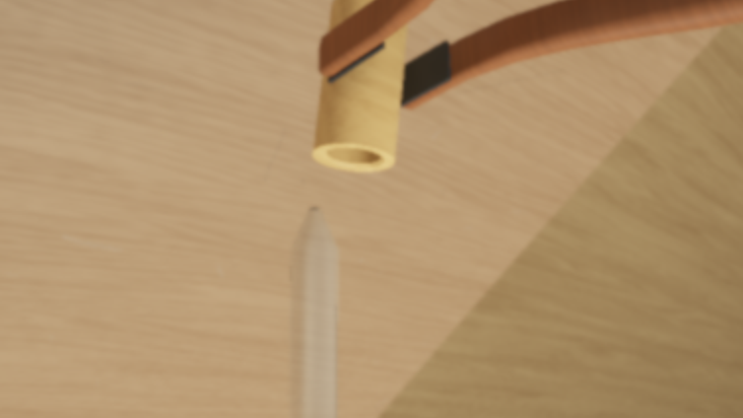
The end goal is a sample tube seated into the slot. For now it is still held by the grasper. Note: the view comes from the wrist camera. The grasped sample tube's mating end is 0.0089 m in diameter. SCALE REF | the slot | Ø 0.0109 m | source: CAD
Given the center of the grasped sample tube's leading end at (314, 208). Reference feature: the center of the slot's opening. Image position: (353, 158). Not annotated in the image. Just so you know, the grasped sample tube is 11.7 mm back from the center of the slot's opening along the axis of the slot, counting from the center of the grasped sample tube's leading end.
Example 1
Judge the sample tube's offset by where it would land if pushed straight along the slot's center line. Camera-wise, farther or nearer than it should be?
Nearer
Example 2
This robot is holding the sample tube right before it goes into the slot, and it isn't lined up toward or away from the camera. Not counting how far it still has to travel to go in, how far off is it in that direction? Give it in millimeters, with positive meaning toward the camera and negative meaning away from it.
+2.0 mm
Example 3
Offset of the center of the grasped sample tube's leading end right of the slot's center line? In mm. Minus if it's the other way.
-6.4
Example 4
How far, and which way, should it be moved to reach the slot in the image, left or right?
6.4 mm right
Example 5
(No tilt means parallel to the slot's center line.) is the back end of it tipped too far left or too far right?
right
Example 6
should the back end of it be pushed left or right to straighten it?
left
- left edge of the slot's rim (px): (325, 155)
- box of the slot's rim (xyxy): [325, 148, 381, 167]
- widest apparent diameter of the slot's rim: 55 px
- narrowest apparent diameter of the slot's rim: 18 px
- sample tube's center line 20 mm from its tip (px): (313, 311)
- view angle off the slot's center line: 71°
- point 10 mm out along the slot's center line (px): (348, 206)
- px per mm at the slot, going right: 5.1
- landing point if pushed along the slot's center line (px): (321, 151)
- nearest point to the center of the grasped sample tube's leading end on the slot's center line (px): (347, 214)
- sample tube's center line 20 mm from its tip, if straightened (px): (304, 311)
